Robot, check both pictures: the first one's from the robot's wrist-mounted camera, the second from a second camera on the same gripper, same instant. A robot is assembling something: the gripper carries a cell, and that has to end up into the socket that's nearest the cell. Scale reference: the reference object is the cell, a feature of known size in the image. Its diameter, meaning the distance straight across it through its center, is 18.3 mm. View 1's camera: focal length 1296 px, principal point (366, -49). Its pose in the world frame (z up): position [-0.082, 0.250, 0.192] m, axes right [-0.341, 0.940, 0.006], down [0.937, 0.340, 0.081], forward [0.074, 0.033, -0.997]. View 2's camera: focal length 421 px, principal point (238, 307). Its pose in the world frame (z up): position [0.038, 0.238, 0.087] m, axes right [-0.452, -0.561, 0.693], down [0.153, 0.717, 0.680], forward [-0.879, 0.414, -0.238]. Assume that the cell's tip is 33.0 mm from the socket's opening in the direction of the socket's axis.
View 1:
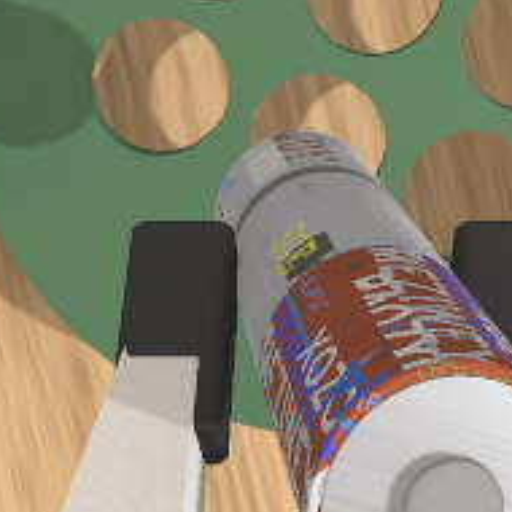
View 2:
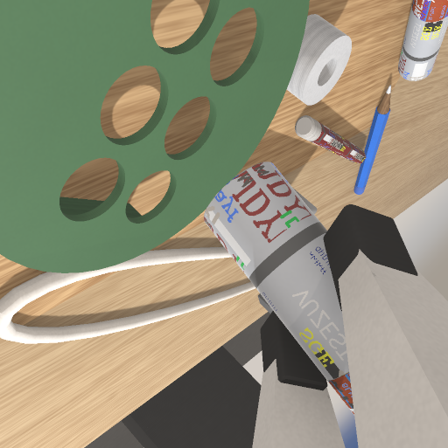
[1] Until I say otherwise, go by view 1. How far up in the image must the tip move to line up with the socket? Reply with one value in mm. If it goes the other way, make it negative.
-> 0.0
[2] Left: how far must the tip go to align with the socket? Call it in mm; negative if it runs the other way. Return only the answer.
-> -1.1
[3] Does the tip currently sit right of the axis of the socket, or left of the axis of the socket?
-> Left
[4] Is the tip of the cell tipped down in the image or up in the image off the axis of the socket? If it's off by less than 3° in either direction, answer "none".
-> none
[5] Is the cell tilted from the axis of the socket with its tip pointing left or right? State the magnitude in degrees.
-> 11° left
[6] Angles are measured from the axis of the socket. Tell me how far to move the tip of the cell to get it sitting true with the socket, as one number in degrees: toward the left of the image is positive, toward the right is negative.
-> -11°
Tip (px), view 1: (297, 210)
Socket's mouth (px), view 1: (316, 143)
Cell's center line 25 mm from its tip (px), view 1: (337, 286)
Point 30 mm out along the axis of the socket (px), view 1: (307, 203)
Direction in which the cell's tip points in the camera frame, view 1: [-0.20, -0.09, 0.98]
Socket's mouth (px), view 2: (136, 107)
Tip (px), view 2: (238, 192)
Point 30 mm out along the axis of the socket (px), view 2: (226, 188)
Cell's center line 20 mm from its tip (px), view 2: (297, 267)
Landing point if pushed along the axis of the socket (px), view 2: (137, 103)
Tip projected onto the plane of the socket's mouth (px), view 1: (308, 142)
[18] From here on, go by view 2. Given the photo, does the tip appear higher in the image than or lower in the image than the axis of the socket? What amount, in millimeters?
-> 0.9 mm higher
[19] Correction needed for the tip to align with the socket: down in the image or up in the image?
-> Down
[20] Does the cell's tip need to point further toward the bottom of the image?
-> Yes
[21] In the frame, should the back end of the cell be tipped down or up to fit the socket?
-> up
